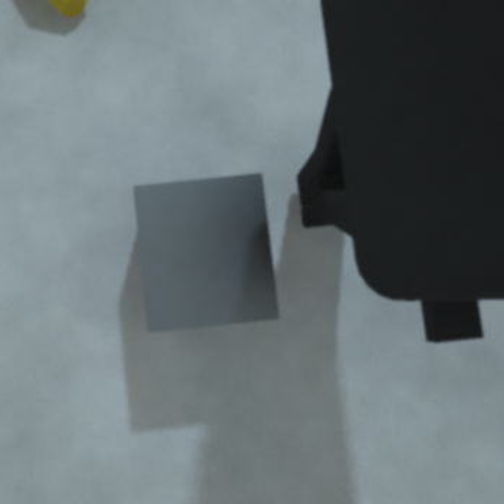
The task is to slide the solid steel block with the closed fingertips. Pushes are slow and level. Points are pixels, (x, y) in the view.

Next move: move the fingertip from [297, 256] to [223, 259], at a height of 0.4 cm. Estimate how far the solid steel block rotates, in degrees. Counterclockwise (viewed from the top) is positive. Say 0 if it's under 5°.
0
